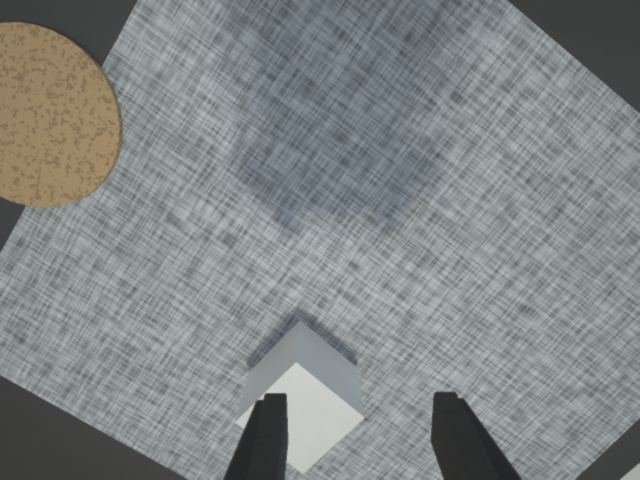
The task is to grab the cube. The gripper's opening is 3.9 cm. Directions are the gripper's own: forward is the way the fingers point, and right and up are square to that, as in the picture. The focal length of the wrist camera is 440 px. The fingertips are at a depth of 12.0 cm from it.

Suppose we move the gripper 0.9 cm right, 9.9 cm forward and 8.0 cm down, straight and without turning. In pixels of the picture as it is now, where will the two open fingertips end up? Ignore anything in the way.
[322, 425] and [395, 425]

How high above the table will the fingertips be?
2.1 cm

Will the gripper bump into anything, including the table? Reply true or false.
true

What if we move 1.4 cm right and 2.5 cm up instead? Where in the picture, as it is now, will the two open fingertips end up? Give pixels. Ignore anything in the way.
[338, 334] and [490, 333]

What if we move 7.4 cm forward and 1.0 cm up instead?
[299, 284] and [390, 283]

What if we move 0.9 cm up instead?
[286, 389] and [433, 388]
